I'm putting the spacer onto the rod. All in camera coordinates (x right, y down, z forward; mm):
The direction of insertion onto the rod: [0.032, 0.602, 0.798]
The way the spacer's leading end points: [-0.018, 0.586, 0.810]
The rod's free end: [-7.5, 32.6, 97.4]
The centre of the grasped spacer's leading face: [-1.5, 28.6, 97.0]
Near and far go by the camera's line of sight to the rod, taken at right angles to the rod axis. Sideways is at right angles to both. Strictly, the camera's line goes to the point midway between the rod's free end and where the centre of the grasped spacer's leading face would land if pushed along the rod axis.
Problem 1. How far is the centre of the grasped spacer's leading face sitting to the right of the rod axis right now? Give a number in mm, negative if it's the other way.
7

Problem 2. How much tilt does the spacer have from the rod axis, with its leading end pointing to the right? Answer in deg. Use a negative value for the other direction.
-2.6

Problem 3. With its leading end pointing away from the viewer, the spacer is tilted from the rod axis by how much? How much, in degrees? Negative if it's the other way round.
1.8

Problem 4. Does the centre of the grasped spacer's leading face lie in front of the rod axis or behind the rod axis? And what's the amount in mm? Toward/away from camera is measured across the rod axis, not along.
2 mm behind
